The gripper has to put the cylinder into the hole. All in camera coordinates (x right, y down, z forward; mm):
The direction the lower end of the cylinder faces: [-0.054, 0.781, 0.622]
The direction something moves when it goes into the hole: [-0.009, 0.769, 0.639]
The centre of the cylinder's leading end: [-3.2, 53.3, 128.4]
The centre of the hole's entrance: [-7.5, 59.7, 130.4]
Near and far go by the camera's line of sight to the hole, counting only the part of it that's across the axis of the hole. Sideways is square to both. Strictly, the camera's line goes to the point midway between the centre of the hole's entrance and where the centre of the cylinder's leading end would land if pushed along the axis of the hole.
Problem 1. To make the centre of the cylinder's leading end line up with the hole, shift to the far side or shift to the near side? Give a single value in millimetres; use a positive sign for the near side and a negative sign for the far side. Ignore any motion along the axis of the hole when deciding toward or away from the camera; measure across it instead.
2
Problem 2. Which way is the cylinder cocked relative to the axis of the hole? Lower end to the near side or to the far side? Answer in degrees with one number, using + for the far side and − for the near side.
-1
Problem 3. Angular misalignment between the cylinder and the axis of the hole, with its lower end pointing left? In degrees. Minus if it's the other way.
3
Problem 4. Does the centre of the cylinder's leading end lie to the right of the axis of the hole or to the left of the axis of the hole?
Right
